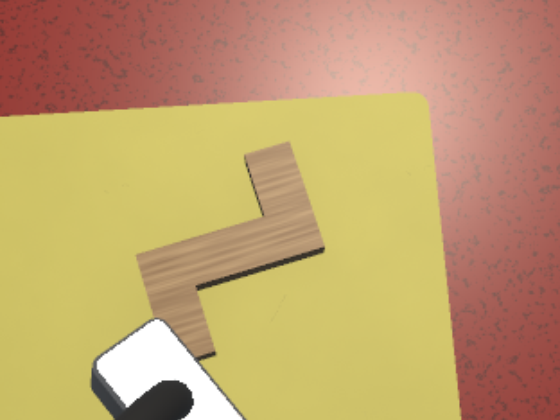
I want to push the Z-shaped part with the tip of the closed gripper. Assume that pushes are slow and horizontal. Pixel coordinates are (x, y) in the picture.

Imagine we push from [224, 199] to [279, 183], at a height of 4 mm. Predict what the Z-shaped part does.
It slides, and turns clockwise by about 10° (seen from above).

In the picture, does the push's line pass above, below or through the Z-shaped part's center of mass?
Above it
